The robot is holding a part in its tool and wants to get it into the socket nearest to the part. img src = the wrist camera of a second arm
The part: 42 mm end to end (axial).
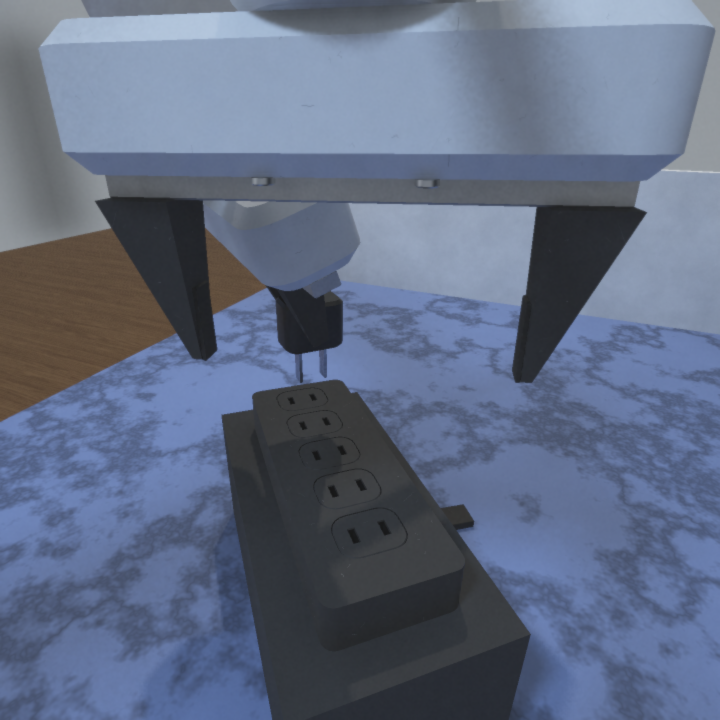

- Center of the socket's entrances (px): (314, 423)
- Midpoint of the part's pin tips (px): (311, 377)
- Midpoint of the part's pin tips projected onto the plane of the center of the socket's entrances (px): (313, 425)

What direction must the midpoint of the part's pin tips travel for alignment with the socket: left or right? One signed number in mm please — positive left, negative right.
-1

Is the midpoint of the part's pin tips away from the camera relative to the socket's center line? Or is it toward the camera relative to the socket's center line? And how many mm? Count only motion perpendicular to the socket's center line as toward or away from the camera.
Toward, 2 mm

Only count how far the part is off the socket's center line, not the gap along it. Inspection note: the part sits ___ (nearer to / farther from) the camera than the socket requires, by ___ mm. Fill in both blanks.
Nearer to, 2 mm

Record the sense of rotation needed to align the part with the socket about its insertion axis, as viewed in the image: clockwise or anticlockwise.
clockwise
